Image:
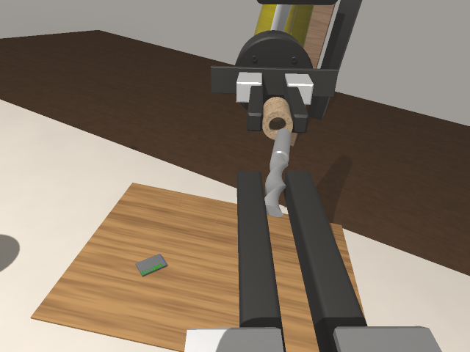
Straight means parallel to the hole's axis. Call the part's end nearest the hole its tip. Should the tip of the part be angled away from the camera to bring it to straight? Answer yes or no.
no
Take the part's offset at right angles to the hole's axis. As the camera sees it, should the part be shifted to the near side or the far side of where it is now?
the near side
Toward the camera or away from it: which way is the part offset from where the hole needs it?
Away
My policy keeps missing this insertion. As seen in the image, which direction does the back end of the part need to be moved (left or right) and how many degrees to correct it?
Right, 5.6 degrees
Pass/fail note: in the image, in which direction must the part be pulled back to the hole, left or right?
Left
